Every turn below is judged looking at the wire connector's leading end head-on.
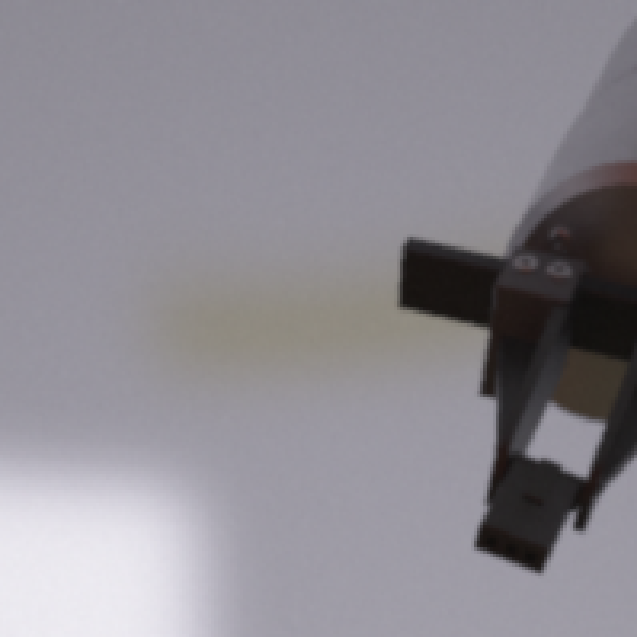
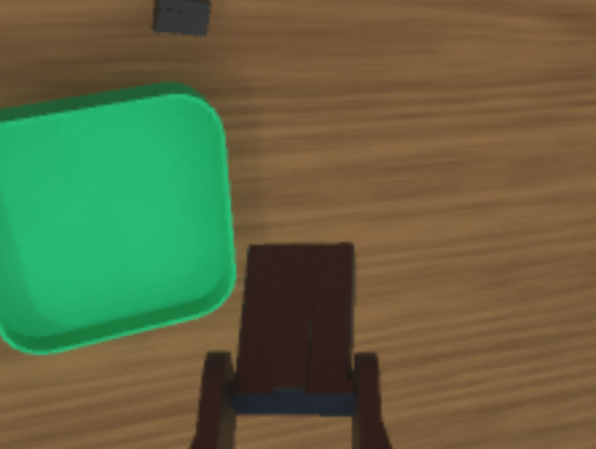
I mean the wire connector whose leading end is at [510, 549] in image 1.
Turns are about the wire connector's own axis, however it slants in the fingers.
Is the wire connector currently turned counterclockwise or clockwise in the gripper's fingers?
Clockwise

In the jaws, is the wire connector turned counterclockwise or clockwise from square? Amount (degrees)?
Clockwise, 6°
